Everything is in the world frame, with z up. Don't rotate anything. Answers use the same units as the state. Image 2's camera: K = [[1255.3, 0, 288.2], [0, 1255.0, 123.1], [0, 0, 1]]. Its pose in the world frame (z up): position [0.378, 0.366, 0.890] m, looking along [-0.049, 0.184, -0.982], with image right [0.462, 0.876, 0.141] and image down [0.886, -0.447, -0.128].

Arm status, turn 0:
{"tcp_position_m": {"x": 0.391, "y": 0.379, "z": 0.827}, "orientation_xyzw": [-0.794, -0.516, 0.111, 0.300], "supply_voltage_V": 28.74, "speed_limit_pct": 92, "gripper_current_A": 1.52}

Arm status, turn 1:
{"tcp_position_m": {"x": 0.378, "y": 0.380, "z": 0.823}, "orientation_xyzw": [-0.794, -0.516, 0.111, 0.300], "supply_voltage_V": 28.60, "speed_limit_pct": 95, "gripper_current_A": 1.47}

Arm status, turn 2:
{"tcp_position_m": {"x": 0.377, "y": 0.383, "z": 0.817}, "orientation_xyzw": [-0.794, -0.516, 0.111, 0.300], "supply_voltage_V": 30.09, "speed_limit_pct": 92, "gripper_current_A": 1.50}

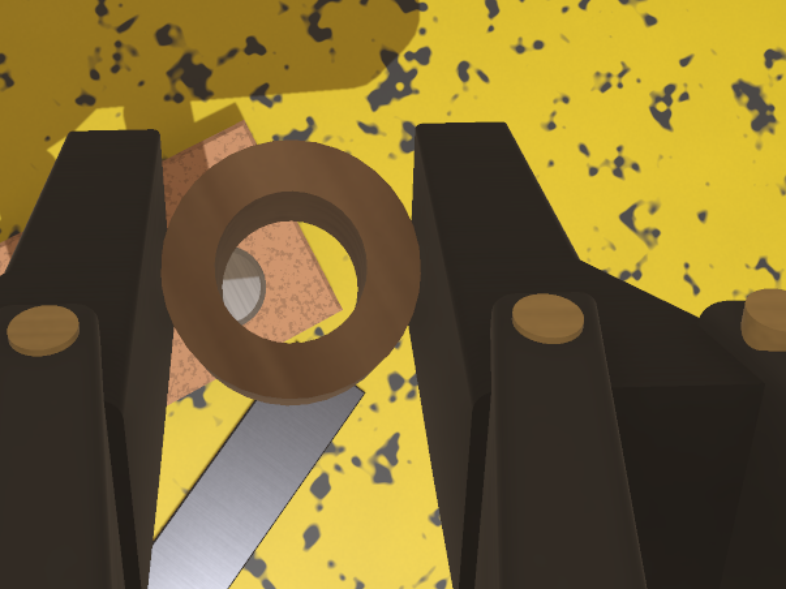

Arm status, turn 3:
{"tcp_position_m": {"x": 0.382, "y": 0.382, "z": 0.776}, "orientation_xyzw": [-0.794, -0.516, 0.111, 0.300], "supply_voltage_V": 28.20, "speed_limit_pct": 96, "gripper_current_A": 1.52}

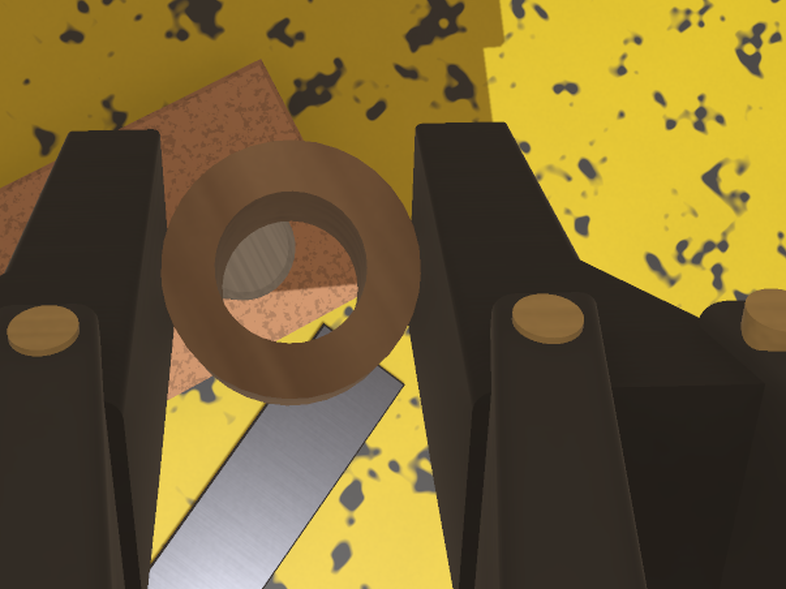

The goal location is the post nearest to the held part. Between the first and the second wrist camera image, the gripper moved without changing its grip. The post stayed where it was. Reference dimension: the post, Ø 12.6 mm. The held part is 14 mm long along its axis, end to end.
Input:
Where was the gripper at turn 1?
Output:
{"x": 0.378, "y": 0.380, "z": 0.823}
